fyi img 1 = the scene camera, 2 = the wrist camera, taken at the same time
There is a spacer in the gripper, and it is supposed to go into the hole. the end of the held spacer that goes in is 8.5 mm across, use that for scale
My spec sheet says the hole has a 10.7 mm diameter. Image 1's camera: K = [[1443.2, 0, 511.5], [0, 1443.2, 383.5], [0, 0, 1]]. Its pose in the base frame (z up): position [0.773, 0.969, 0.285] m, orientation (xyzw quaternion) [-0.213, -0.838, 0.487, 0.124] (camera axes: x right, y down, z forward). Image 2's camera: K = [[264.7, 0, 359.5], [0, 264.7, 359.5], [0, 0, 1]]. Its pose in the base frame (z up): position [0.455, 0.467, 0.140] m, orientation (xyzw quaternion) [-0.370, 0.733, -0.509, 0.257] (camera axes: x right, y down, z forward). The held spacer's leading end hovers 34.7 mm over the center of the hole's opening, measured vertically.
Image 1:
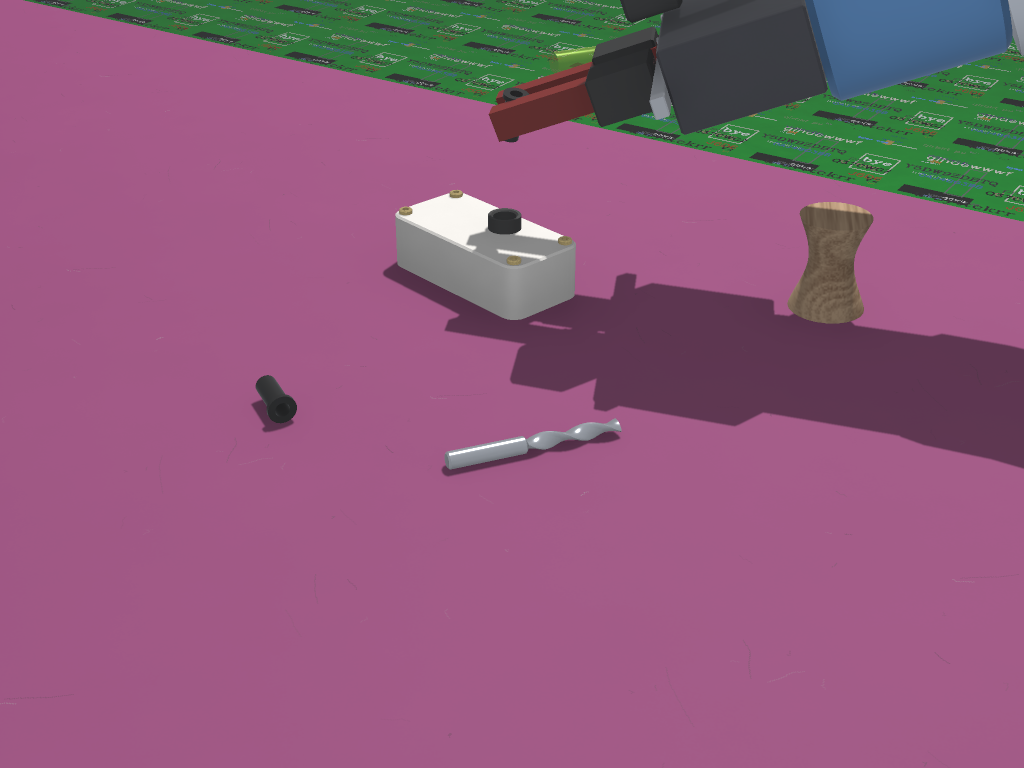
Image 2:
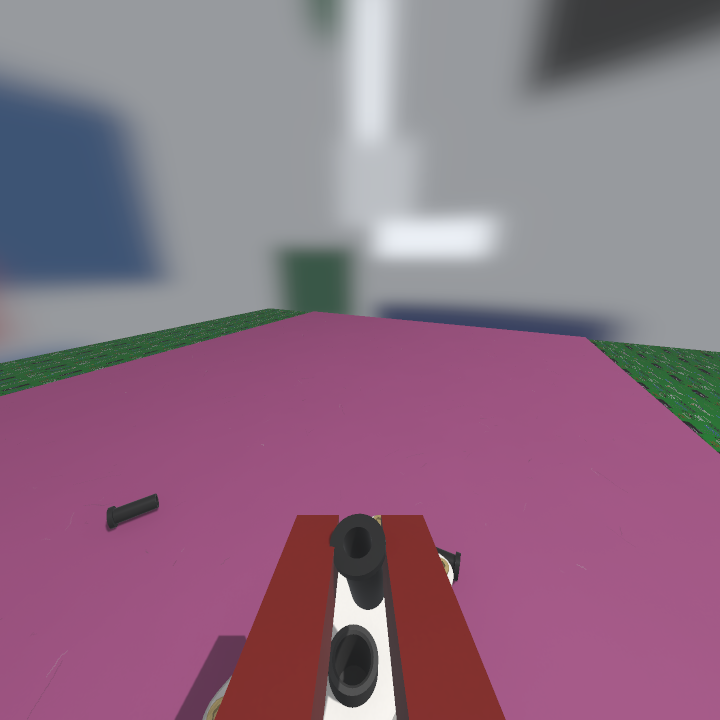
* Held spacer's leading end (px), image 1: (508, 137)
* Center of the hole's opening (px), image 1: (504, 214)
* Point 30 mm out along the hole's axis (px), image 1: (504, 150)
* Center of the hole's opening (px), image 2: (352, 656)

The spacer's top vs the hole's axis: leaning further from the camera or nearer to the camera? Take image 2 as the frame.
Nearer
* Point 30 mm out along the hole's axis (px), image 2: (351, 592)
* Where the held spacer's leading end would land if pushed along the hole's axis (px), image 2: (366, 663)
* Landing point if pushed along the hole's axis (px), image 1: (509, 211)
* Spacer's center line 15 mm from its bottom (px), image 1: (514, 106)

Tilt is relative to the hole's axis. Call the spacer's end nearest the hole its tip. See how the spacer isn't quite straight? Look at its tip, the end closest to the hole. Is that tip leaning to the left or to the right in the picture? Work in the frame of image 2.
Right

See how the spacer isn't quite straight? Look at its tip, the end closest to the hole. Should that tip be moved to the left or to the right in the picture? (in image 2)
Left

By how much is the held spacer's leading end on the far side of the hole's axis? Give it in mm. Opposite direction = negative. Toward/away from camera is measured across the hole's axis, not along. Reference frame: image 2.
-1.4

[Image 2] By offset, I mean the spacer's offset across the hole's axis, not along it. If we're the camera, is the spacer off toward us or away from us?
toward us

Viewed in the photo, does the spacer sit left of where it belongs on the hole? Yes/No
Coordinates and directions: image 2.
No

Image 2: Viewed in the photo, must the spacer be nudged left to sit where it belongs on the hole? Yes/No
Yes
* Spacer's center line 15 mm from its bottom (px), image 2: (361, 556)
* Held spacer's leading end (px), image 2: (368, 586)

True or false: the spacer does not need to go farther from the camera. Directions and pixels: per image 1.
True

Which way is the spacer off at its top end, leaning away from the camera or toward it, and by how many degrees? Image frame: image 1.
Toward the camera, 8°

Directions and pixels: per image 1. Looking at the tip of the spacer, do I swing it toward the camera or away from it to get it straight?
Toward
